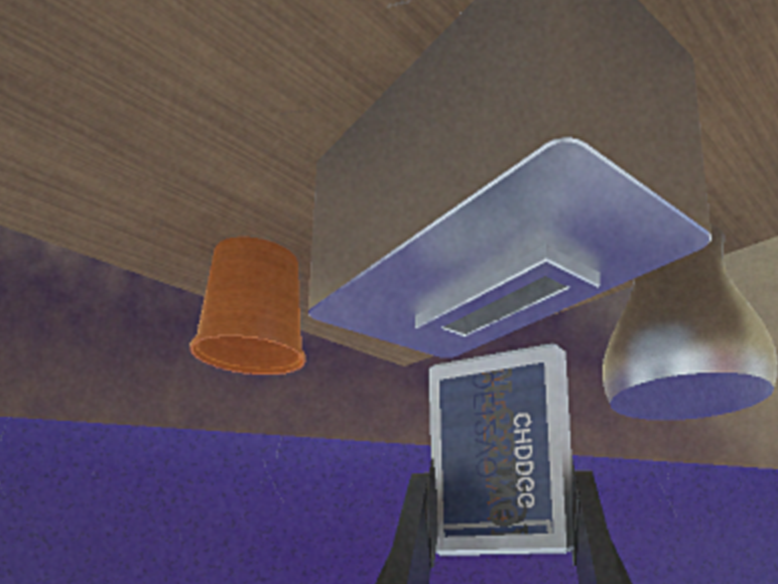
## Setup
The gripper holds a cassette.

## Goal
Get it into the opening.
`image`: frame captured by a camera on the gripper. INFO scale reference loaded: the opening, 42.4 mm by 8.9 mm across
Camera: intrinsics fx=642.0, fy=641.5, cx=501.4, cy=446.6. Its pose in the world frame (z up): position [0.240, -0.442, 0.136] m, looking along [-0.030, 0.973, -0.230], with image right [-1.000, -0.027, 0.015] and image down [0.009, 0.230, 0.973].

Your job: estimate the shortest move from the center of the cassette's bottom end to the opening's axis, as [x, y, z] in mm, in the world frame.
[-2.0, -2.8, 0.0]

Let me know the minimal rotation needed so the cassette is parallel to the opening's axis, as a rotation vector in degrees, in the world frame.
[6, 2, 0]

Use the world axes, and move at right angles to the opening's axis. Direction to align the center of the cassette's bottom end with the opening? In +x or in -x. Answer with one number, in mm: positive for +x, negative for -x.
-2.0

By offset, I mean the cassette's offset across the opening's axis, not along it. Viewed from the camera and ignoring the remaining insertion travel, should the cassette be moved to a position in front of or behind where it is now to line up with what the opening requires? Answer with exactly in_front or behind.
in_front

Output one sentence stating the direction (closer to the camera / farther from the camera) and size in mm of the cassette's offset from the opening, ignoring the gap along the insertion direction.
The cassette is 2.8 mm farther from the camera.

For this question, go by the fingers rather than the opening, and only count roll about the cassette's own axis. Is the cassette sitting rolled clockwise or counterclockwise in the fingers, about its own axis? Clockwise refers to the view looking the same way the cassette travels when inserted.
counterclockwise

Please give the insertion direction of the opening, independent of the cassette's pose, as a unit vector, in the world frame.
[0.00, 0.00, -1.00]

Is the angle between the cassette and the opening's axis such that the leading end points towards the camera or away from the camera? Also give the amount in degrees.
towards, 6 deg

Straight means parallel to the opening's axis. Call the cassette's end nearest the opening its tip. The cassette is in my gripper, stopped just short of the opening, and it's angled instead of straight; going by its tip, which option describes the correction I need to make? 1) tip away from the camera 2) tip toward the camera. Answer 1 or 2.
1

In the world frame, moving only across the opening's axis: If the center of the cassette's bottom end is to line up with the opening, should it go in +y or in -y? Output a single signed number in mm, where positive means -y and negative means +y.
2.8

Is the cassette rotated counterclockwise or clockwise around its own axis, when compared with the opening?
clockwise

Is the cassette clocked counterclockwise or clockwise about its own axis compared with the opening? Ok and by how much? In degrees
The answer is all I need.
clockwise, 19 deg
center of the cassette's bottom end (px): [494, 356]
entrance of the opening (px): [501, 309]
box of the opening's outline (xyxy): [442, 276, 567, 335]
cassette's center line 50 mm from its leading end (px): [502, 533]
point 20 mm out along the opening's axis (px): [502, 375]
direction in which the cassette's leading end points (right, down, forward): [-0.04, -0.99, 0.12]
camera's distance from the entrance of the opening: 18.7 cm
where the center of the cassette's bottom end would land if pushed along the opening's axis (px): [493, 313]
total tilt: 7 deg
